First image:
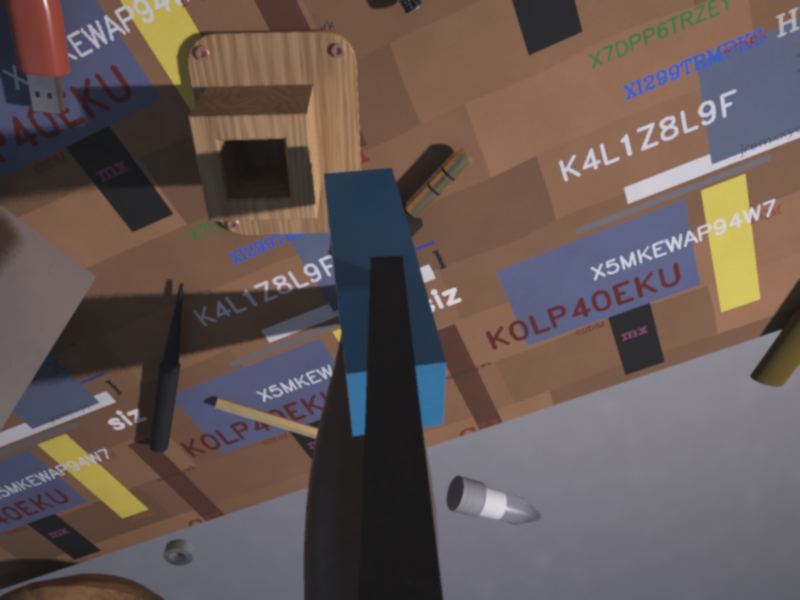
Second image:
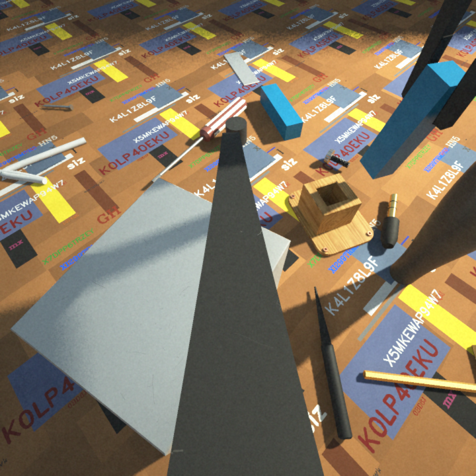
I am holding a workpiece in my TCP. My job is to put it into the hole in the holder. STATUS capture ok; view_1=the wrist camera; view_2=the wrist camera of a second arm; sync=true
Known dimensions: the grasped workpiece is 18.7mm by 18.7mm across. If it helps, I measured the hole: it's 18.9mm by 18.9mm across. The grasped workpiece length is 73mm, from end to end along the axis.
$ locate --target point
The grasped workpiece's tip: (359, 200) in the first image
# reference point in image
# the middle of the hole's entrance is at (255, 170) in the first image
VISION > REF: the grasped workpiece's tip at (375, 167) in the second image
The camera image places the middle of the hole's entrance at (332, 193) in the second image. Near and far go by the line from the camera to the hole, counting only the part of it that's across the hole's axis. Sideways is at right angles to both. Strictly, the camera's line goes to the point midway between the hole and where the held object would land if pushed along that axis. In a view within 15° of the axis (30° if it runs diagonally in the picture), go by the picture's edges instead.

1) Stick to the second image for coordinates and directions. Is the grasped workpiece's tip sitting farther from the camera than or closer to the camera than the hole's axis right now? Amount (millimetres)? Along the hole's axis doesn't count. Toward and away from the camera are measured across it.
23 mm farther
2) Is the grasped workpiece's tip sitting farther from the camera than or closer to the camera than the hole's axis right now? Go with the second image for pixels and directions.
farther
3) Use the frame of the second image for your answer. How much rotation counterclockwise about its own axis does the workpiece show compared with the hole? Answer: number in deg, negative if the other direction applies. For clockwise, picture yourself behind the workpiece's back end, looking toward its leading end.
1
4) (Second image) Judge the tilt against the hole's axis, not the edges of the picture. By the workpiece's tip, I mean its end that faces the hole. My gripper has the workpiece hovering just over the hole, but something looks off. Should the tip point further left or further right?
Further right.
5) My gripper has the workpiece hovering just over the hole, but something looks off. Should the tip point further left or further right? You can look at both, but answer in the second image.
Further right.
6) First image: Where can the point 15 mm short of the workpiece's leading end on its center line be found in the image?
(365, 230)
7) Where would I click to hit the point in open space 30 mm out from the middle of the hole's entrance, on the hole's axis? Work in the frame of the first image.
(240, 217)
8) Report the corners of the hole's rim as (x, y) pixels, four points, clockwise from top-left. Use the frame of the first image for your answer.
(218, 141), (283, 139), (290, 198), (229, 200)
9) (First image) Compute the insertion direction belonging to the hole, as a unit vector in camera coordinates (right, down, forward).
[-0.05, -0.58, 0.82]
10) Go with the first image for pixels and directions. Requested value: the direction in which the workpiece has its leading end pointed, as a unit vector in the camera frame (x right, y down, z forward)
[-0.15, -0.65, 0.75]
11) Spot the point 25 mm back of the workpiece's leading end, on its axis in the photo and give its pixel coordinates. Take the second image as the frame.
(395, 142)
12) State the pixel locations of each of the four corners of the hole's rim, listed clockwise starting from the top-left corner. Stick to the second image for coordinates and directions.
(315, 188), (336, 181), (348, 198), (327, 205)
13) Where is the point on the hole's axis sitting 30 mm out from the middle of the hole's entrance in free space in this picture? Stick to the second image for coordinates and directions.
(343, 165)
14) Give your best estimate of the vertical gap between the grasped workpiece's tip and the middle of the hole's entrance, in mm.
18
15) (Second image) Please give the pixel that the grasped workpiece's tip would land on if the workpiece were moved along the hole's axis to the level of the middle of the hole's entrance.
(366, 183)
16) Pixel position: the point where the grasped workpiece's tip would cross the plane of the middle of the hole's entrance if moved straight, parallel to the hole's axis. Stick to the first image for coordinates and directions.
(359, 173)
